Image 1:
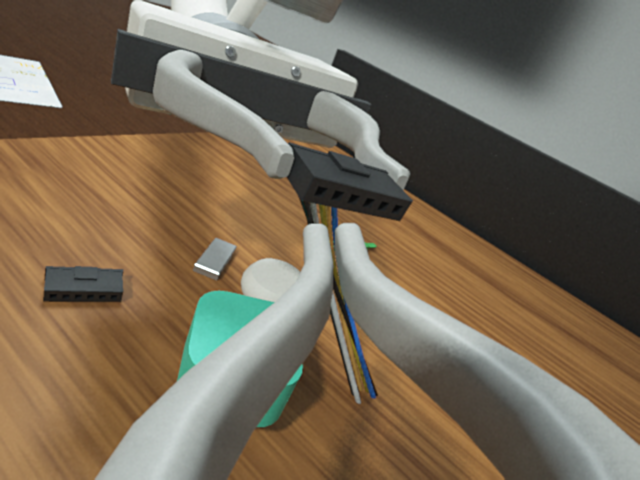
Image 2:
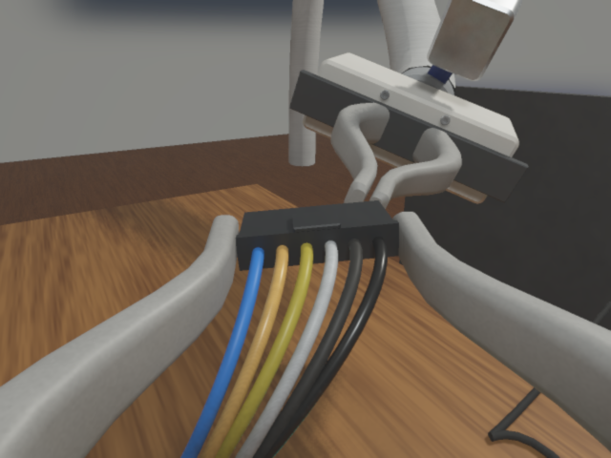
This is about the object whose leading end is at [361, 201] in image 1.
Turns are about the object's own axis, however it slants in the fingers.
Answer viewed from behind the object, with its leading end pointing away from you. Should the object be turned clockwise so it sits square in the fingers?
yes
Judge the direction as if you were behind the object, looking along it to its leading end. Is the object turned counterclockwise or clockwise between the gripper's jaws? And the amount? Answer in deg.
4° counterclockwise
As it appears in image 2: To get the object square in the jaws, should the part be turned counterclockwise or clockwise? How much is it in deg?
4° clockwise
